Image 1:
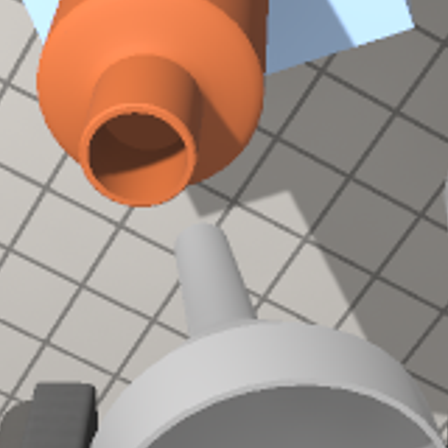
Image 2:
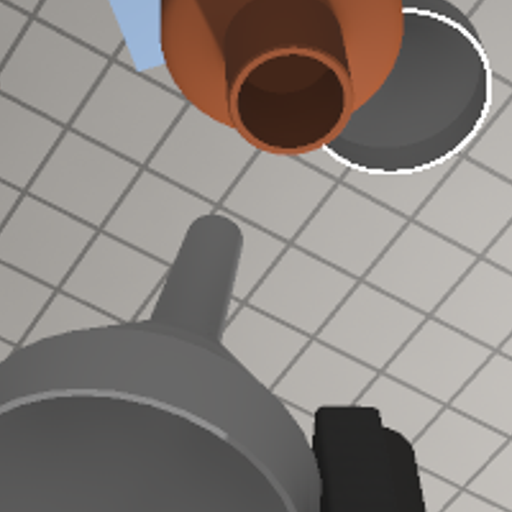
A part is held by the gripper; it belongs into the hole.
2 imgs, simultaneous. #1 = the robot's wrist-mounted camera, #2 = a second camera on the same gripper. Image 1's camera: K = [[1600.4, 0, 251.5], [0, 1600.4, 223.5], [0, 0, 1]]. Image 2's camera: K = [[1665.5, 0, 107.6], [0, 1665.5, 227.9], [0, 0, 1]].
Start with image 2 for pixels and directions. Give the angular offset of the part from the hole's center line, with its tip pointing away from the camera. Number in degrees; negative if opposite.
2
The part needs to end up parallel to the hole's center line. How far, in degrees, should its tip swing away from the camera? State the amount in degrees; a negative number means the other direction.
-2
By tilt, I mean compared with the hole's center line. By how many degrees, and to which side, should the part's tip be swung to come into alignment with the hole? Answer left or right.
11 degrees, left
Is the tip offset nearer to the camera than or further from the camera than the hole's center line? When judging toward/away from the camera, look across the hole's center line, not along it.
further
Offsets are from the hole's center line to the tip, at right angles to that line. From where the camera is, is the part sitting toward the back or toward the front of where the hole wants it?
back
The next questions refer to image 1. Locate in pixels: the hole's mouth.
(137, 157)
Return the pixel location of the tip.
(201, 246)
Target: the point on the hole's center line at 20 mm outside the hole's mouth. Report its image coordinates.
(125, 223)
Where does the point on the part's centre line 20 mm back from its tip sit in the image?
(224, 329)
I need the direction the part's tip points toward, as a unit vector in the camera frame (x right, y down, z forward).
[-0.17, -0.50, 0.85]
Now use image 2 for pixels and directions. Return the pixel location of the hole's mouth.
(290, 102)
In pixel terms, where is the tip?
(215, 238)
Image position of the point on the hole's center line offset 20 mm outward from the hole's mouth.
(300, 174)
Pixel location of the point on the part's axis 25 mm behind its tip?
(178, 352)
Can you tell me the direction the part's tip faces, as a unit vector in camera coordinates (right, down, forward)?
[0.23, -0.53, 0.82]
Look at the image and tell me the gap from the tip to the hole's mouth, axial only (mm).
31.1 mm
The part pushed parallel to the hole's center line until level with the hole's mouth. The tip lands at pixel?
(209, 120)
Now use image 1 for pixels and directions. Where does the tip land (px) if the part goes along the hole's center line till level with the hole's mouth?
(212, 139)
